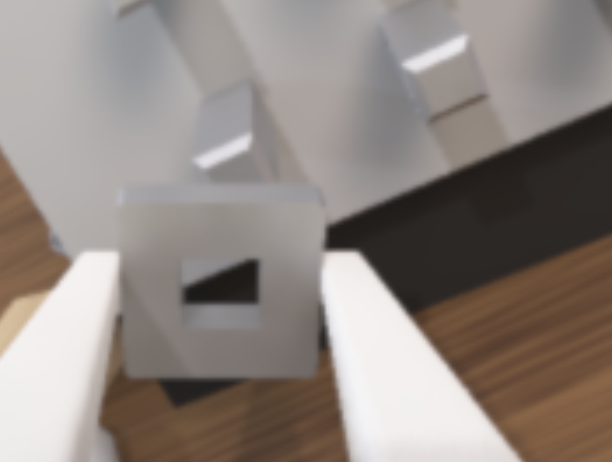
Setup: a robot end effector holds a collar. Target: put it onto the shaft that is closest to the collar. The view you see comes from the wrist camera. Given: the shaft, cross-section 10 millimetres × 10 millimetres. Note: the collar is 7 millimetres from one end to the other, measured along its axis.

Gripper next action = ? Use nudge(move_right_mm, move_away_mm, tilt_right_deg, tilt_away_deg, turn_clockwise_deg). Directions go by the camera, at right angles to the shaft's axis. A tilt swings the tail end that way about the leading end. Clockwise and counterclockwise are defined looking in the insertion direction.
nudge(2.0, -11.0, -1, 0, -26)
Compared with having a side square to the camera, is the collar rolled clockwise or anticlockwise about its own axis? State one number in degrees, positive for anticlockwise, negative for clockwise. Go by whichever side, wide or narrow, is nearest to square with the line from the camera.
0
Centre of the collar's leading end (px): (220, 271)
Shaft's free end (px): (236, 178)
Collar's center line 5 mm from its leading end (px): (220, 287)
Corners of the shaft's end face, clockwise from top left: (204, 168), (247, 148), (268, 188), (225, 207)
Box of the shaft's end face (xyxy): [204, 148, 268, 207]
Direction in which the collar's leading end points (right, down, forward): [0.00, -0.47, 0.88]
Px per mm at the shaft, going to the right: 6.7
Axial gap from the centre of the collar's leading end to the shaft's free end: 8.8 mm
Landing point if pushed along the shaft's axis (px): (221, 244)
